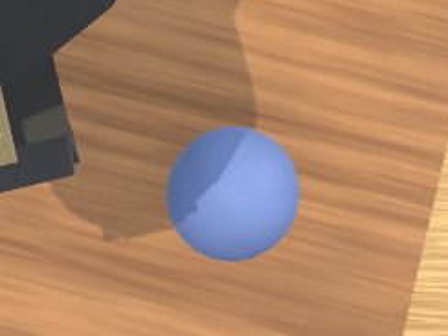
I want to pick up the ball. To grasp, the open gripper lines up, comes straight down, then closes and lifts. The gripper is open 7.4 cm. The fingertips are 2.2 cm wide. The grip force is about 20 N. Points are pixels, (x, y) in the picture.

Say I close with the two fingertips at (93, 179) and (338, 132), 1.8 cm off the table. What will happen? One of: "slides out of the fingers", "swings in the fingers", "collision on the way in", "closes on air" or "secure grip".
secure grip
